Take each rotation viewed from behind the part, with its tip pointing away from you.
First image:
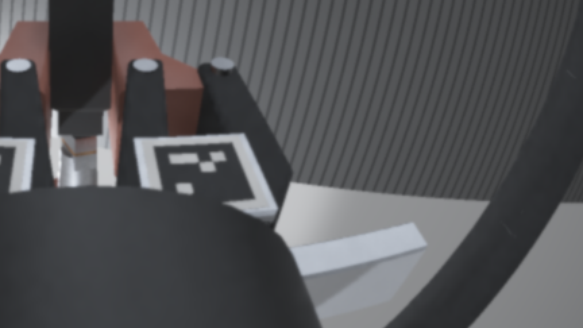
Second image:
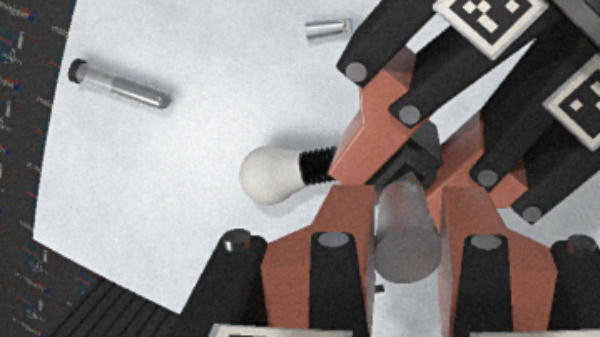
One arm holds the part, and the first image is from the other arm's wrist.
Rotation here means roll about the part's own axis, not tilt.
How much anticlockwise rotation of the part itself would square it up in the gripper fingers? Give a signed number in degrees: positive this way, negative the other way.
-31.1
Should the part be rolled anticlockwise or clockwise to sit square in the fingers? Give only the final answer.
clockwise
